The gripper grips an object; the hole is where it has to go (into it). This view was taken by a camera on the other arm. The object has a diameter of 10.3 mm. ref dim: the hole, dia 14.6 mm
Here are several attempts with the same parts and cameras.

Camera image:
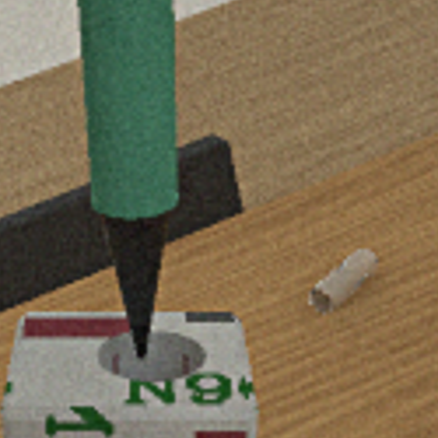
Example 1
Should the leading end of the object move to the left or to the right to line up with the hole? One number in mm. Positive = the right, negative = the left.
1
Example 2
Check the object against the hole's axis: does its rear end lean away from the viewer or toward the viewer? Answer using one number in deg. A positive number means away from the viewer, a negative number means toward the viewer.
-1.9

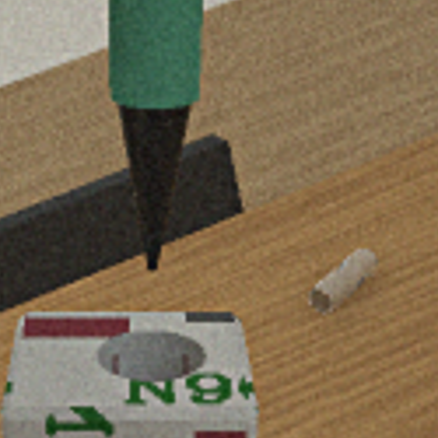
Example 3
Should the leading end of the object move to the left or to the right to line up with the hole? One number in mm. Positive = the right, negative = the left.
0
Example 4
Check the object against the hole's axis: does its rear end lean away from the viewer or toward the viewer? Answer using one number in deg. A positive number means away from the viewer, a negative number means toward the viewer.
0.0

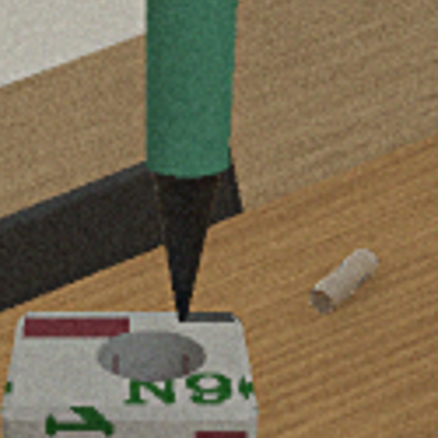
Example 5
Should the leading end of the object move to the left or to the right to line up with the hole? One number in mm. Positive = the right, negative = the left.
-4
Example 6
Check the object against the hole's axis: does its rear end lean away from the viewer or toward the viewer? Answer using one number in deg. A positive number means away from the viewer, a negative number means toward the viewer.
0.0

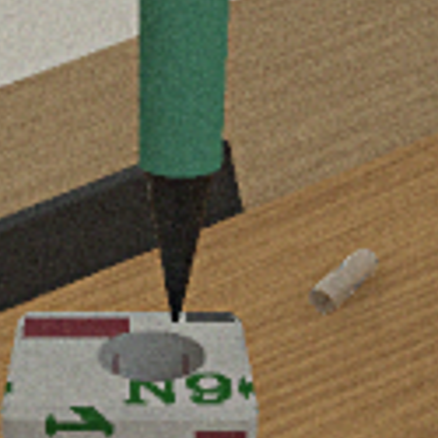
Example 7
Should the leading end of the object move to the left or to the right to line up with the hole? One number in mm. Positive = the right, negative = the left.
-3
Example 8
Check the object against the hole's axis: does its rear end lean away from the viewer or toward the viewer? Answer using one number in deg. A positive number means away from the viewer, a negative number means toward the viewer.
0.0

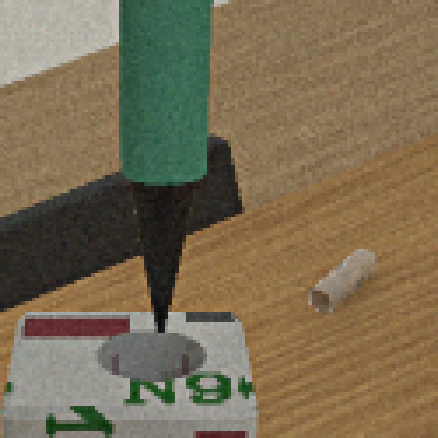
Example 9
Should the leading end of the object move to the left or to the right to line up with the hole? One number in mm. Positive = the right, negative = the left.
-1
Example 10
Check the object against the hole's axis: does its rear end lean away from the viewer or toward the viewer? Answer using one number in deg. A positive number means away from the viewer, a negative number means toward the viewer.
0.1

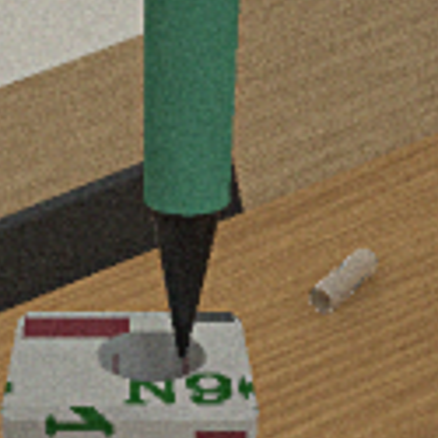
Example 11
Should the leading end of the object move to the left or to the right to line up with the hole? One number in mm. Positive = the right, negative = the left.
-4
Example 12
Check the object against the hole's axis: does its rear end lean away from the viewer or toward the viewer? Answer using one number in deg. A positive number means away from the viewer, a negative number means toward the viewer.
-0.5
